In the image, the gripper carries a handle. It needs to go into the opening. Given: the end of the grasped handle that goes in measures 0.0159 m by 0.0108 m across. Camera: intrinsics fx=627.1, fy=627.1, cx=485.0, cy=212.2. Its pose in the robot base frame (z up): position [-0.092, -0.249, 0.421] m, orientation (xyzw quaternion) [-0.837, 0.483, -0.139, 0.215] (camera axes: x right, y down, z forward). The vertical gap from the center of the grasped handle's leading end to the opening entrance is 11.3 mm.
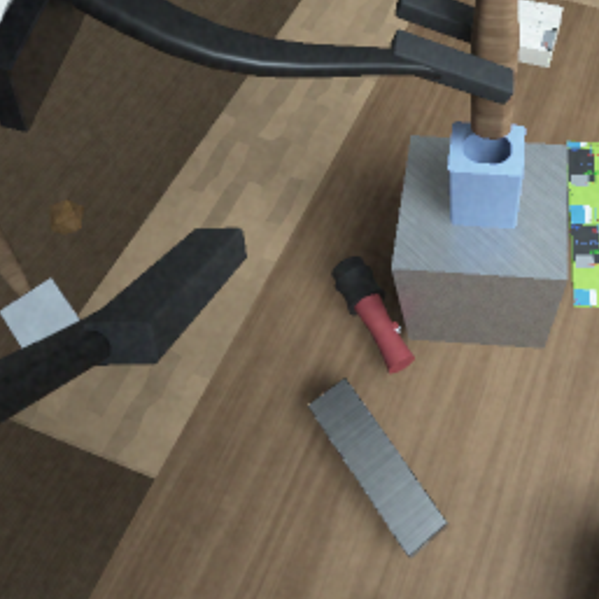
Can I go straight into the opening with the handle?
Yes. It's lined up and straight, so push it straight in.
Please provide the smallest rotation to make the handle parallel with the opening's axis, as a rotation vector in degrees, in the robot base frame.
[0, 0, 0]
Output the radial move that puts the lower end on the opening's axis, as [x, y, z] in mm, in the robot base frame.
[0.0, 1.2, 0.0]
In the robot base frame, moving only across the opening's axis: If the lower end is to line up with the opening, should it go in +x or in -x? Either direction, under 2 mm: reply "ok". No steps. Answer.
ok
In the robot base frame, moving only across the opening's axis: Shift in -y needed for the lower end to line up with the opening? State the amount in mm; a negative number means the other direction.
-1
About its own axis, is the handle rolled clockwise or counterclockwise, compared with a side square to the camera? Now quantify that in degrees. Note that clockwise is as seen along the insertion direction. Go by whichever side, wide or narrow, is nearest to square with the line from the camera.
clockwise, 1°
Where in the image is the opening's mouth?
[487, 148]
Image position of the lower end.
[490, 132]
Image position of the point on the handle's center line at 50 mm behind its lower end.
[495, 37]
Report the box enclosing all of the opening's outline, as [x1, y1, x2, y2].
[462, 132, 511, 163]
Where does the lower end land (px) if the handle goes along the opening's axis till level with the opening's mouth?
[489, 149]
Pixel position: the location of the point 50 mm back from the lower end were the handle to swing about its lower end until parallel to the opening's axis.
[495, 37]
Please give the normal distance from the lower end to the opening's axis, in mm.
1 mm
